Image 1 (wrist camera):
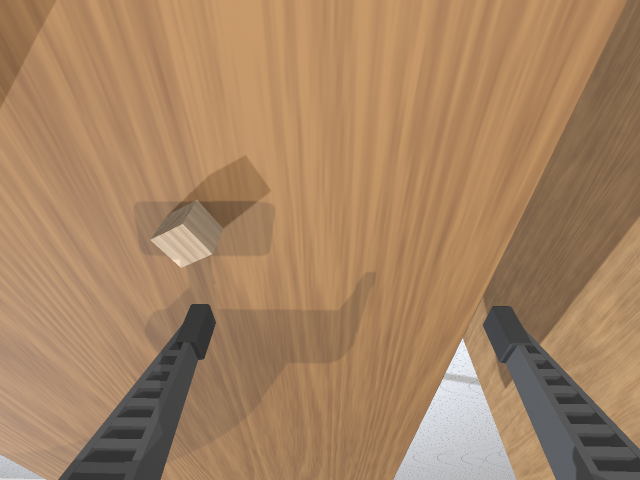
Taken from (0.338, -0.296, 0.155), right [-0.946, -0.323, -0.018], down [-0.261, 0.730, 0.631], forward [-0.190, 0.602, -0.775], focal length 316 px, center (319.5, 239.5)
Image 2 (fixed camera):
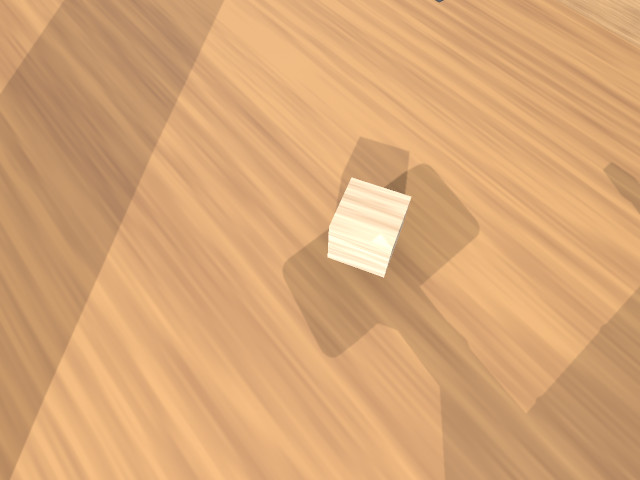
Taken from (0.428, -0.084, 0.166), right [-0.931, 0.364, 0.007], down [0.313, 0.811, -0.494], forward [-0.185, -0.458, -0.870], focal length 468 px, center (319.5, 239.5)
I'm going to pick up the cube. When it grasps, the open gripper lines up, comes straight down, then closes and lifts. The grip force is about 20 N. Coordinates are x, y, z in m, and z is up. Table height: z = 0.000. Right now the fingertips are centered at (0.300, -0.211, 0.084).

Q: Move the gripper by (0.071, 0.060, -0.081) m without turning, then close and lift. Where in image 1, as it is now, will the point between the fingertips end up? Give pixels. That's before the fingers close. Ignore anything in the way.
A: (201, 242)

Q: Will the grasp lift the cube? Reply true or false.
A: false
